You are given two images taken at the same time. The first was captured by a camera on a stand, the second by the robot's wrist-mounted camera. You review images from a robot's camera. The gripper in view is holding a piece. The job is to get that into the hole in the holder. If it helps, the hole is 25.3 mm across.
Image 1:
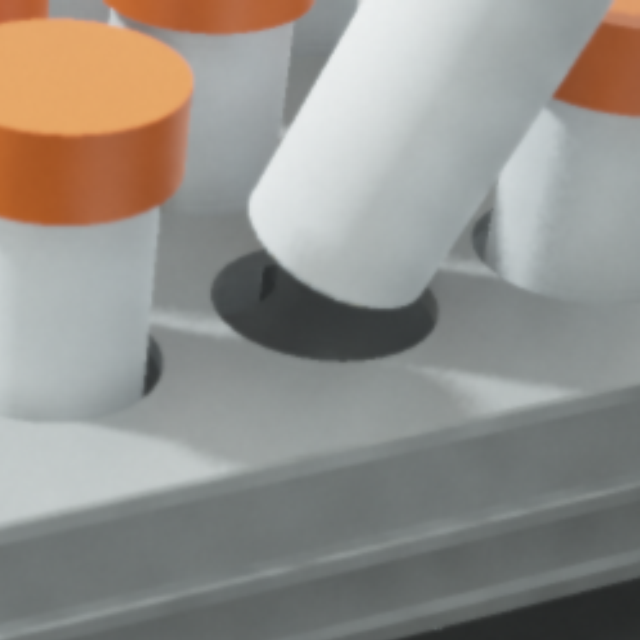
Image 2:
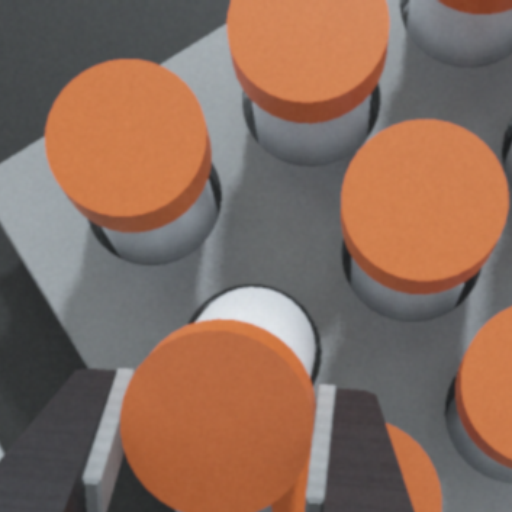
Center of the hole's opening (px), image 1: (324, 300)
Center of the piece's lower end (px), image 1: (332, 249)
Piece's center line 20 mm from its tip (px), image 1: (424, 102)
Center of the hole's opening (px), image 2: (250, 353)
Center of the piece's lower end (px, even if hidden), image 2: (254, 347)
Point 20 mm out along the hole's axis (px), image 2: (243, 331)
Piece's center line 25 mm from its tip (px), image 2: (240, 376)
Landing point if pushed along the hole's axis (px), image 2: (255, 354)
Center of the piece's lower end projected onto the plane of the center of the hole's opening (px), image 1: (325, 296)
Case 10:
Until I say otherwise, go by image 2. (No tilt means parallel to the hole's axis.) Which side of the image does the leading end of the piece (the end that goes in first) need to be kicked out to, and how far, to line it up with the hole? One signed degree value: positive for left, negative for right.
2°
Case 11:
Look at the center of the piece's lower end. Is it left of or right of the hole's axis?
Right
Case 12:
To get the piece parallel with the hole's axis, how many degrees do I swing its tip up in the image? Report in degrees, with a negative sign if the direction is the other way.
-21
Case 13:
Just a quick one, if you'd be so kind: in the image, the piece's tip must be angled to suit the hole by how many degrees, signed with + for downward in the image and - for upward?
+21°
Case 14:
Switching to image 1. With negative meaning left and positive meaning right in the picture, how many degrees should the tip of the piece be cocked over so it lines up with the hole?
21°
